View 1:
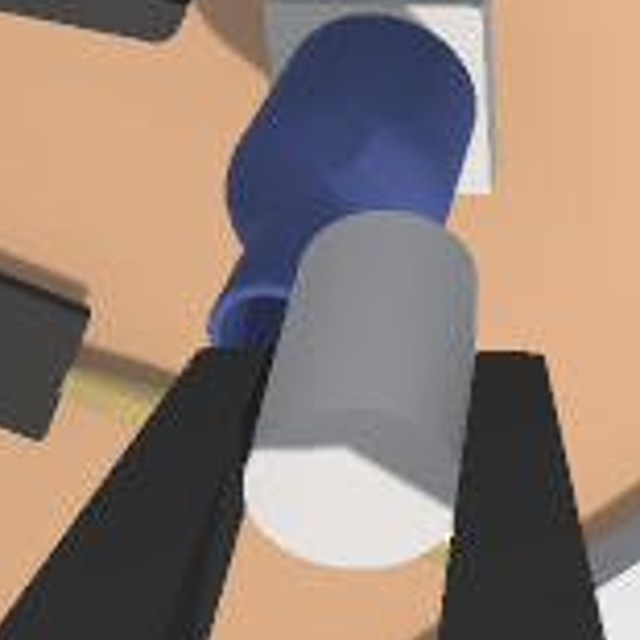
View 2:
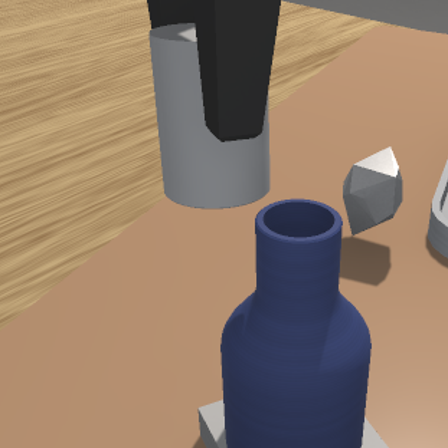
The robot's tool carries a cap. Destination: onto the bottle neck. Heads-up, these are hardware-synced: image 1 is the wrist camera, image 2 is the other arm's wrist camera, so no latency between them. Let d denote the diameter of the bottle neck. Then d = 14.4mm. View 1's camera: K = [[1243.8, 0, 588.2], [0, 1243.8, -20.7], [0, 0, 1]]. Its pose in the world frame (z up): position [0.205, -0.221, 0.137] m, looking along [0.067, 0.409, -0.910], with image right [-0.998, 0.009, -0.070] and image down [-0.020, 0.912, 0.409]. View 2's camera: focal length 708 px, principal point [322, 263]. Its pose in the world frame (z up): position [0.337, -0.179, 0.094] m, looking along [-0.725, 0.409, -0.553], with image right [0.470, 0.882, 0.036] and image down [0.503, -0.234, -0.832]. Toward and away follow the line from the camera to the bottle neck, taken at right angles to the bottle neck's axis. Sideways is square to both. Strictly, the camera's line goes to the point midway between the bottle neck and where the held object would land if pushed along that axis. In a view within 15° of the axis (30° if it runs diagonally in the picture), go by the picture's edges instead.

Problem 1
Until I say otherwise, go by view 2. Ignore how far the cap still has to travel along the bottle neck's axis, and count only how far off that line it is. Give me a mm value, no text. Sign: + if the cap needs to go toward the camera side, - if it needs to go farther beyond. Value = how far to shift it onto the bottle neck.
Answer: 9
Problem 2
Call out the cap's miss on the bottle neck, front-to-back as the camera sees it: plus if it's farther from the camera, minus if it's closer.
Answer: +9 mm
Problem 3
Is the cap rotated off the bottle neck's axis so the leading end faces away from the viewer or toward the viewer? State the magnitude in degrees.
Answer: Toward, 6°
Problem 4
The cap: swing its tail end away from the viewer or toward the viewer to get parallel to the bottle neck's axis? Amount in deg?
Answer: Toward, 6°
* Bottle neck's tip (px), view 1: [273, 340]
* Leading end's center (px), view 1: [389, 281]
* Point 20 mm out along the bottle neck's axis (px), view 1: [207, 489]
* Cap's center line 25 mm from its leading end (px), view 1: [357, 480]
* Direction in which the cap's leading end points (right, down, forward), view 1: [-0.04, -0.44, 0.90]
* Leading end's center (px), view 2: [217, 189]
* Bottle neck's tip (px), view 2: [298, 218]
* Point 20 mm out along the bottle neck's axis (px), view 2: [301, 102]
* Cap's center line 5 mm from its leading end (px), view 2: [216, 161]
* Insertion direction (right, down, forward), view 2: [-0.04, 0.83, 0.55]
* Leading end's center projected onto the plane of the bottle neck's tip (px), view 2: [218, 194]
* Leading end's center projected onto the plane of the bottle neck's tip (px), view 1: [391, 275]
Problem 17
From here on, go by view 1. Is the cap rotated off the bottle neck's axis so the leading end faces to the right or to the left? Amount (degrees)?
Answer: Left, 6°
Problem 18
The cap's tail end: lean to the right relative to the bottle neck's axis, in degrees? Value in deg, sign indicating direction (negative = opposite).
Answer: 6
